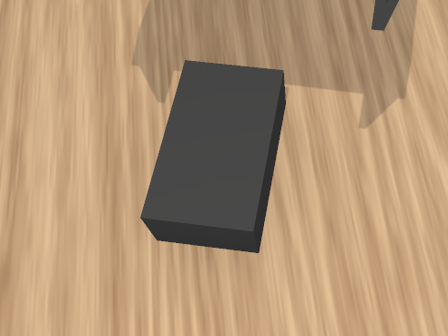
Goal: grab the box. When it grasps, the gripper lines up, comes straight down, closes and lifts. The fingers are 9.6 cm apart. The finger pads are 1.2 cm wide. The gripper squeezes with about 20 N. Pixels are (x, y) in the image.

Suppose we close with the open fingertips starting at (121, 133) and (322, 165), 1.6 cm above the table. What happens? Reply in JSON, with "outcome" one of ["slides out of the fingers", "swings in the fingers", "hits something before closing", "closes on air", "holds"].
{"outcome": "holds"}
